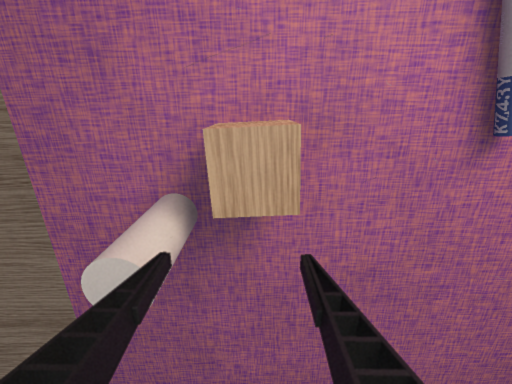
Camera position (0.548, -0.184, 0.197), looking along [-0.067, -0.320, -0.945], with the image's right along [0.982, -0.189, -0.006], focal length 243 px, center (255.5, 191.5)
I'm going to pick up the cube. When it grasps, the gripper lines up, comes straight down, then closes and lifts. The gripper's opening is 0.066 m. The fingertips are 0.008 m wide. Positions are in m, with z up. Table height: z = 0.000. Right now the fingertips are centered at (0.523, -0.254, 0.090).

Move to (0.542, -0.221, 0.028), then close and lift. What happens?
It's held firmly, and lifts cleanly.
